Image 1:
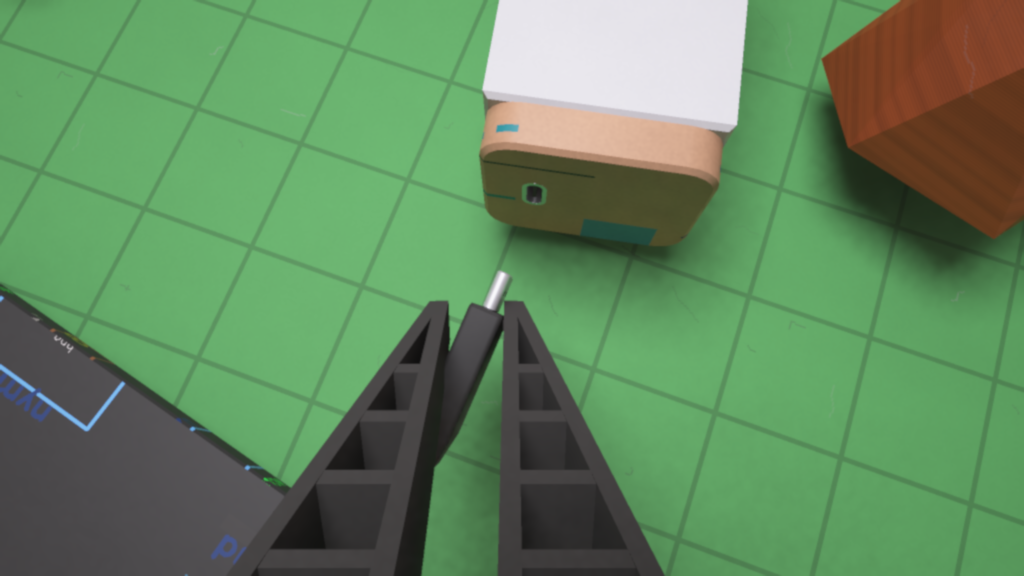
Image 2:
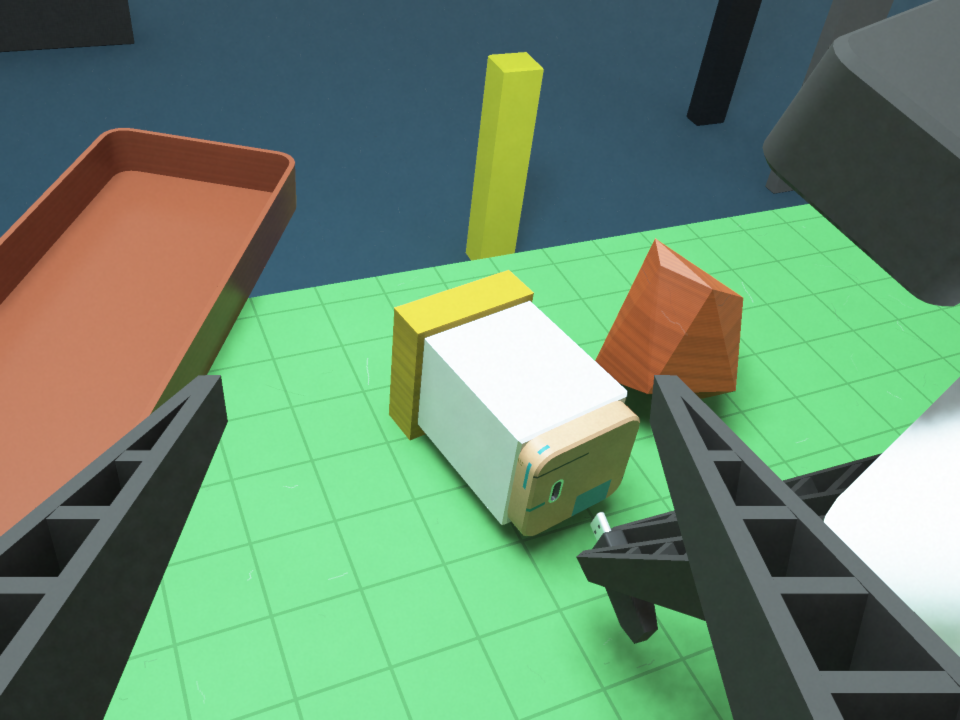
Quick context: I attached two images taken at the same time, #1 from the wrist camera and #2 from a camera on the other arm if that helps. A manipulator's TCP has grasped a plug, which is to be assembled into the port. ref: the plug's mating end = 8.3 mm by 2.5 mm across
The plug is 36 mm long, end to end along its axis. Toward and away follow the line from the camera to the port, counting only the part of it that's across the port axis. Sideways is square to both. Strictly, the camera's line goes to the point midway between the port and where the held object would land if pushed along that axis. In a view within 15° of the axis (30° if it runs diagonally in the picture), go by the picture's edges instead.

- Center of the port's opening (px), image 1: [534, 194]
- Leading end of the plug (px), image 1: [506, 274]
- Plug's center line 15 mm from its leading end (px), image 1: [472, 351]
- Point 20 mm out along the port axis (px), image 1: [518, 290]
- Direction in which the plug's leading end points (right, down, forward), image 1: [0.40, -0.92, 0.03]
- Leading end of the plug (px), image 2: [596, 518]
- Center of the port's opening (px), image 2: [555, 491]
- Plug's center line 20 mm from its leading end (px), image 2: [623, 581]
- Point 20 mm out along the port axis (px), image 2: [596, 535]
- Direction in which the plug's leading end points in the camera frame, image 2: [-0.30, -0.80, 0.52]
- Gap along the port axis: 20 mm
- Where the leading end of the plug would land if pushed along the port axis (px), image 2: [555, 473]
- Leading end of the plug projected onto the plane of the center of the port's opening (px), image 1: [523, 172]
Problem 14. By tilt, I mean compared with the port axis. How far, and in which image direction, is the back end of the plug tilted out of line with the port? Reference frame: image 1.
14° to the left
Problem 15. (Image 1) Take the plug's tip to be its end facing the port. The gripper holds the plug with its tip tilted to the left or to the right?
The tip is tilted to the right.
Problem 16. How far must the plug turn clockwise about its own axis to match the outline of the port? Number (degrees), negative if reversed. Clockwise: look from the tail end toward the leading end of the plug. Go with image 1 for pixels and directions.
0
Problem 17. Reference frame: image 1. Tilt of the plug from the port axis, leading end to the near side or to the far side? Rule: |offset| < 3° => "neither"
Near side
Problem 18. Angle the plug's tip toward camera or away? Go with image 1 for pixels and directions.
away
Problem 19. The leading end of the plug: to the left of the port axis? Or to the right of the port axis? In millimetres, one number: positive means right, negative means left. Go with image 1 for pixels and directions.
-3
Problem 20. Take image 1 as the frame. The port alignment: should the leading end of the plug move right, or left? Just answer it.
Right
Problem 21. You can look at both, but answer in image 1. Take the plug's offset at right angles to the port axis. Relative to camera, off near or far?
Near
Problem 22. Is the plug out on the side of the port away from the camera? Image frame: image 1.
No
